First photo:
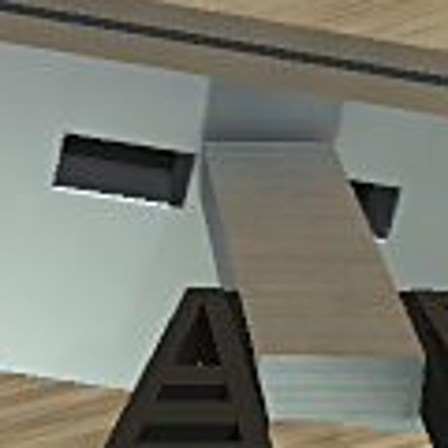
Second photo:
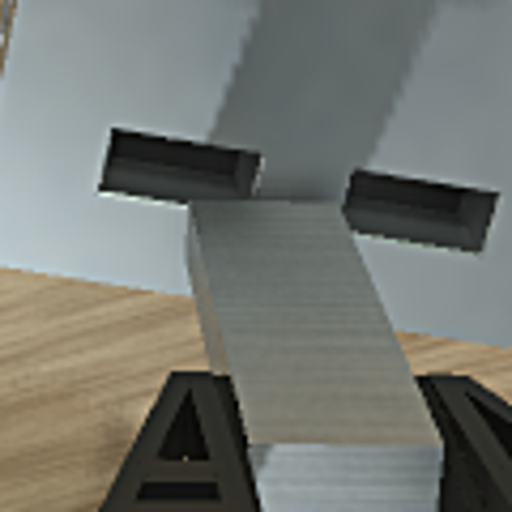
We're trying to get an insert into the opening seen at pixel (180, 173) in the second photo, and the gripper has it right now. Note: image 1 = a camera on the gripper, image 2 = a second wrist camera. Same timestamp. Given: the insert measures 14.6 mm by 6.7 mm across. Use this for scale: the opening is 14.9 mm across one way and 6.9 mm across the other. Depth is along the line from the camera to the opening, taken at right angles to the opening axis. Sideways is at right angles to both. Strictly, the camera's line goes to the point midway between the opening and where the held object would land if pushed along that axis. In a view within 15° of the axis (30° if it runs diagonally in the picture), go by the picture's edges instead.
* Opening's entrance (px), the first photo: (329,204)
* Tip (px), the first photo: (265,167)
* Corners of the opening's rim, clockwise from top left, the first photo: (274,168), (400,189), (384,240), (259,220)
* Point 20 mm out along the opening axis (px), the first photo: (379,330)
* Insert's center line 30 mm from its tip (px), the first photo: (330,367)
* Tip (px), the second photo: (260,231)
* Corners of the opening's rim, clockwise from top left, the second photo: (114,130), (263,155), (246,216), (99,192)
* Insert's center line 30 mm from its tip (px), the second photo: (335,458)
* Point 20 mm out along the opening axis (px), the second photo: (212,303)
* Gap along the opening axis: 1.2 mm
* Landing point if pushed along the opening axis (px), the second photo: (258,224)
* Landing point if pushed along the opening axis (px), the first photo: (263,161)
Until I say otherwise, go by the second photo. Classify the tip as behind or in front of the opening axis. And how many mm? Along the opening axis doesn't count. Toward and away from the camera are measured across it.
Behind, 7.7 mm
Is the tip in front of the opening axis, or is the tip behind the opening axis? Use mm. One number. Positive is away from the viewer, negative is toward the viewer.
7.7
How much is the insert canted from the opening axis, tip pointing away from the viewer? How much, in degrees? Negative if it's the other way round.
0
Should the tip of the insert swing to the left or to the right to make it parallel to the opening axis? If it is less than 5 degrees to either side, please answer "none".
none
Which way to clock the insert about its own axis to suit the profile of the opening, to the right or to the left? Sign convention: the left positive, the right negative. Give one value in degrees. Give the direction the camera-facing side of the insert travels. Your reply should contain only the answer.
-10
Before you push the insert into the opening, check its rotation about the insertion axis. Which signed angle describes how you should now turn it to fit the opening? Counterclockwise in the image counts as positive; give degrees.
-10°
